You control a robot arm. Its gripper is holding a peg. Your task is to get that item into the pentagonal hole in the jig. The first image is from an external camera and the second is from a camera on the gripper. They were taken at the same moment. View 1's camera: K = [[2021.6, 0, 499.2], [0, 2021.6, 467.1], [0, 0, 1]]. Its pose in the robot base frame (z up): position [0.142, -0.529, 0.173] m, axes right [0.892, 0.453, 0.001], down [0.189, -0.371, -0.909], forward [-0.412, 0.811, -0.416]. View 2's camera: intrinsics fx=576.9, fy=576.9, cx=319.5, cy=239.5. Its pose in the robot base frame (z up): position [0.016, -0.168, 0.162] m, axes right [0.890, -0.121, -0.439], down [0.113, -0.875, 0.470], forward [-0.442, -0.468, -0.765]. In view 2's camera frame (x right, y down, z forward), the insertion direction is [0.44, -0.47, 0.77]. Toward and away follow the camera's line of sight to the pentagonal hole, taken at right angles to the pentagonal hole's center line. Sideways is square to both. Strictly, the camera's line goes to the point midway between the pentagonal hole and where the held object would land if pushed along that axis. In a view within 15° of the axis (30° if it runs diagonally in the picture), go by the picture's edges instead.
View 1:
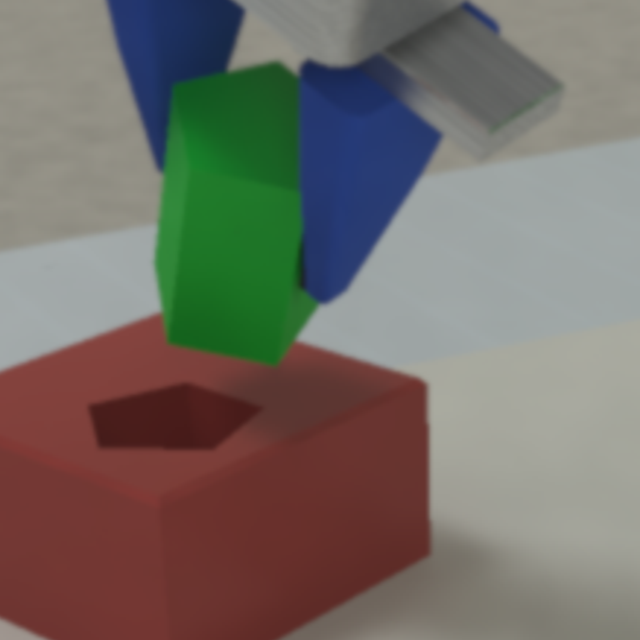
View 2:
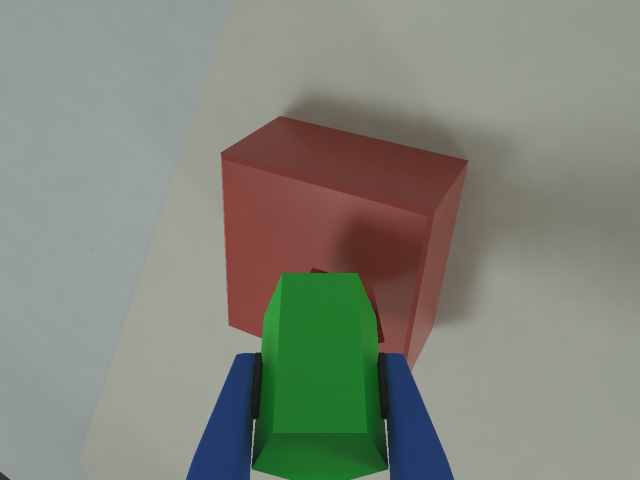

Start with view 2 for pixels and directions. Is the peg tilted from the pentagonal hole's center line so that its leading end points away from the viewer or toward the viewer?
Toward
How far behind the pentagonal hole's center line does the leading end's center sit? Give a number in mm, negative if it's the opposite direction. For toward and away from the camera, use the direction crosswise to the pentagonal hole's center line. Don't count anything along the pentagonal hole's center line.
-14.7
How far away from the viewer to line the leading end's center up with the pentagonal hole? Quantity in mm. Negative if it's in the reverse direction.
14.7
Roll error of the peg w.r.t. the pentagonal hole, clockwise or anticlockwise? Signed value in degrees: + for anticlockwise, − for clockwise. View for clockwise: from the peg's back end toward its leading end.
0
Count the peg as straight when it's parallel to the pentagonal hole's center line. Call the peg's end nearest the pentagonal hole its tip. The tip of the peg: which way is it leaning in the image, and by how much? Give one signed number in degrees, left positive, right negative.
30°
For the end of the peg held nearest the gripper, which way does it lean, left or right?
right
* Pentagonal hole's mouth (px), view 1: (170, 417)
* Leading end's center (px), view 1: (234, 300)
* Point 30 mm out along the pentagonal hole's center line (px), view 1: (158, 251)
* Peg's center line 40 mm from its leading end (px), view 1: (261, 132)
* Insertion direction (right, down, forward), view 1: [0.00, 0.91, 0.42]
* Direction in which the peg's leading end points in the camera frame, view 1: [-0.21, 0.60, 0.77]
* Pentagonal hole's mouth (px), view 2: (338, 312)
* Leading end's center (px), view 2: (320, 304)
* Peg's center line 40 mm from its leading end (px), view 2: (320, 452)
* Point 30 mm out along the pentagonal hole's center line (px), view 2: (291, 377)
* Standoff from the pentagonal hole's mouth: 17.1 mm
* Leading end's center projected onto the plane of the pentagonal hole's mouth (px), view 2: (346, 271)
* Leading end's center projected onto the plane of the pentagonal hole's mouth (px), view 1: (240, 392)
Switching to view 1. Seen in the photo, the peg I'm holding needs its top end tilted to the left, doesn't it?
Yes
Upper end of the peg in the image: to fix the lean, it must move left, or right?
left
